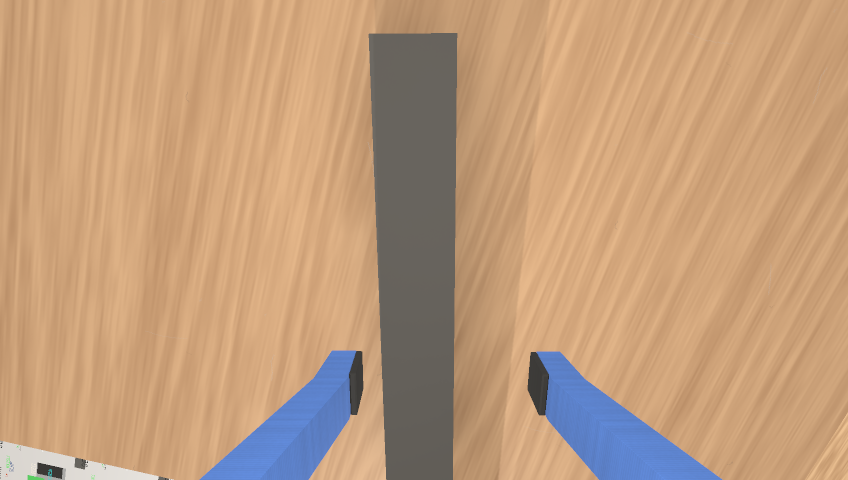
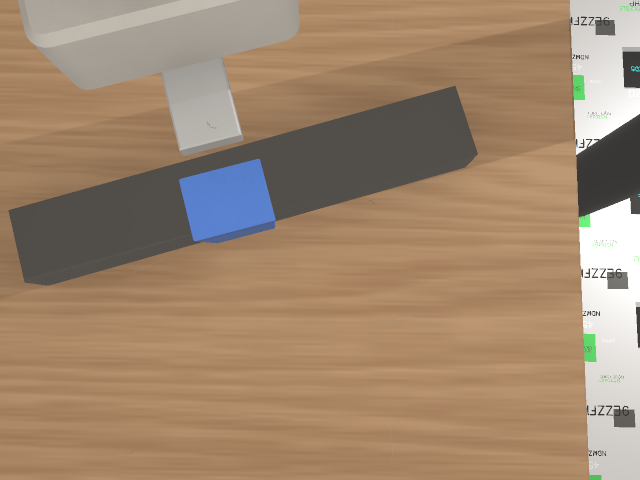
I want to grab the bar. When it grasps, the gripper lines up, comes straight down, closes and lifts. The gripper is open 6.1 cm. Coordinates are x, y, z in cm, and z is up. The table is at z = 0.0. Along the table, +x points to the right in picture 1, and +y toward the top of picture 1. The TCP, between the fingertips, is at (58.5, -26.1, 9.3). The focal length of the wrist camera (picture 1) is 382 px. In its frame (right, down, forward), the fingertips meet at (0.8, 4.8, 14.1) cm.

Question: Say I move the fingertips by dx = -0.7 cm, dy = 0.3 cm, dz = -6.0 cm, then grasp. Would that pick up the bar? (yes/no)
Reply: no

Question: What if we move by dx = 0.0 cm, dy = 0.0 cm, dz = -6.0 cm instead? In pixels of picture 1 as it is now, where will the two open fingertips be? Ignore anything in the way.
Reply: (379, 305) and (497, 305)

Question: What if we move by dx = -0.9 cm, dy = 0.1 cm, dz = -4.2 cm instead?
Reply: (356, 317) and (484, 317)

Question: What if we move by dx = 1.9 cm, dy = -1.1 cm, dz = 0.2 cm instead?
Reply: (415, 399) and (579, 400)

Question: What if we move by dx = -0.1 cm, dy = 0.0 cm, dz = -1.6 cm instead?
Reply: (365, 348) and (515, 348)

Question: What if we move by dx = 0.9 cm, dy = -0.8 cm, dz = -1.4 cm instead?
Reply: (389, 367) and (538, 368)

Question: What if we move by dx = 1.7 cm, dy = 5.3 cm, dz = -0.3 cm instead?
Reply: (408, 226) and (584, 228)

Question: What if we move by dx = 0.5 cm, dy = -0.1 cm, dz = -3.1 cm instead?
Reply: (384, 333) and (521, 334)

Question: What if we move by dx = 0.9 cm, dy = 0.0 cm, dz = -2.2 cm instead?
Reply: (393, 340) and (536, 341)
